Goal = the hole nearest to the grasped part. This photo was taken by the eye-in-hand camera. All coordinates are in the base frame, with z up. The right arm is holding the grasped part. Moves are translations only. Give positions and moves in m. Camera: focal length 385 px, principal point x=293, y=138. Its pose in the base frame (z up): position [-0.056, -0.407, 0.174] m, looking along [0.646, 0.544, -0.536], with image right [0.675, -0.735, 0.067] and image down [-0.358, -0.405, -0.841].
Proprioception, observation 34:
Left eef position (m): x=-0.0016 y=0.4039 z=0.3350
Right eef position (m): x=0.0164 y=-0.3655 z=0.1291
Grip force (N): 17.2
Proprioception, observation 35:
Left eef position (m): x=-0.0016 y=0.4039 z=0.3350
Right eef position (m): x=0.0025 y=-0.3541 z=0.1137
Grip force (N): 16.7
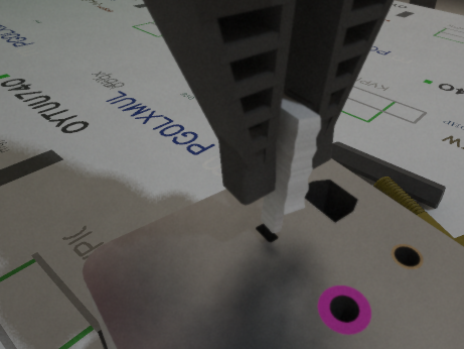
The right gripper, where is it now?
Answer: x=0.0025 y=-0.3541 z=0.1137

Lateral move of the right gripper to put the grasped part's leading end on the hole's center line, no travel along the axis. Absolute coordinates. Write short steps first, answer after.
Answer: Now at x=0.0025 y=-0.3541 z=0.1137
Move by x=0.0002 y=0.0016 z=0.0000
x: 0.0025 + 0.0002 = 0.0027
y: -0.3541 + 0.0016 = -0.3525
z: 0.1137 + 0.0000 = 0.1137
Final answer: x=0.0027 y=-0.3525 z=0.1137

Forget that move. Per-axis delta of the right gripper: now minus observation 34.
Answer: x=-0.0139 y=0.0114 z=-0.0154

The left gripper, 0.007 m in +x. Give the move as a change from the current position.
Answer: x=0.0070 y=0.0000 z=0.0000
